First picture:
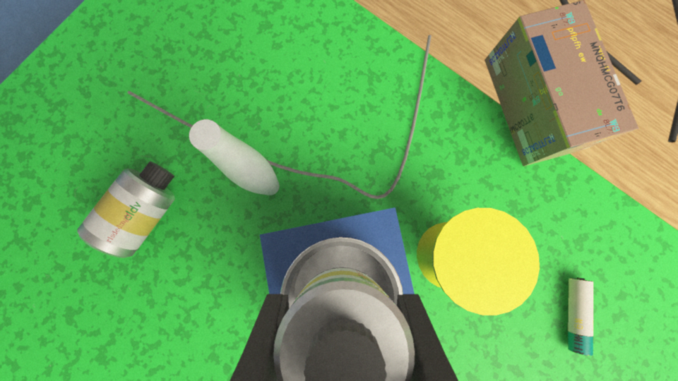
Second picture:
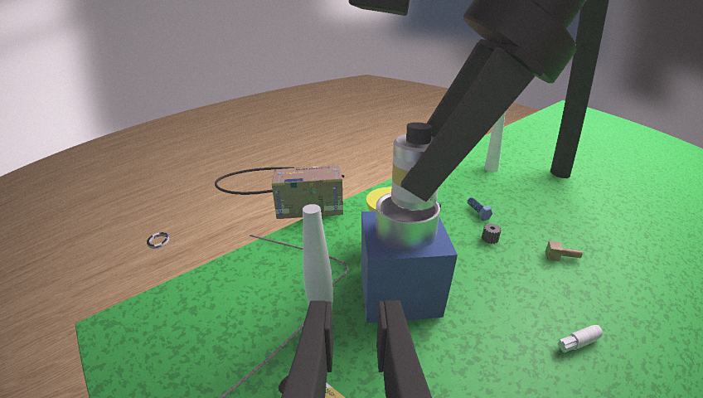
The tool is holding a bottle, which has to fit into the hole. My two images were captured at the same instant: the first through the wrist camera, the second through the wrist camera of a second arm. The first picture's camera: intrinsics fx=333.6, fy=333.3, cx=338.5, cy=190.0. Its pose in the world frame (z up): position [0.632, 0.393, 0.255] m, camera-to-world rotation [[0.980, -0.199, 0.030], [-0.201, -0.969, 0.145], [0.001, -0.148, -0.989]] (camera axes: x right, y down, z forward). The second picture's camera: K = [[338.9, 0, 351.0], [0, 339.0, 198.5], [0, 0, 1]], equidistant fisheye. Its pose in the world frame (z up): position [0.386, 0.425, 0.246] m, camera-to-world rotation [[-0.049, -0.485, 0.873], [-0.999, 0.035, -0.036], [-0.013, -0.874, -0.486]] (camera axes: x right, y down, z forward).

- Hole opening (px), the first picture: (341, 300)
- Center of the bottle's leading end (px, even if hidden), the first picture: (341, 313)
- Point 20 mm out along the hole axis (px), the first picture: (342, 309)
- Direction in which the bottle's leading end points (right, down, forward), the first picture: [0.00, 0.15, 0.99]
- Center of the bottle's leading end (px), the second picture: (413, 200)
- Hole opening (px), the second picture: (408, 205)
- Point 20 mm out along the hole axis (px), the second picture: (409, 184)
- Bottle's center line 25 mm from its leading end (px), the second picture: (416, 172)
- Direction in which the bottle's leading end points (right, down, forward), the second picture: [0.01, 0.87, 0.48]
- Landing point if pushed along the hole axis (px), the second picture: (413, 205)
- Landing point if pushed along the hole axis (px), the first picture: (341, 310)
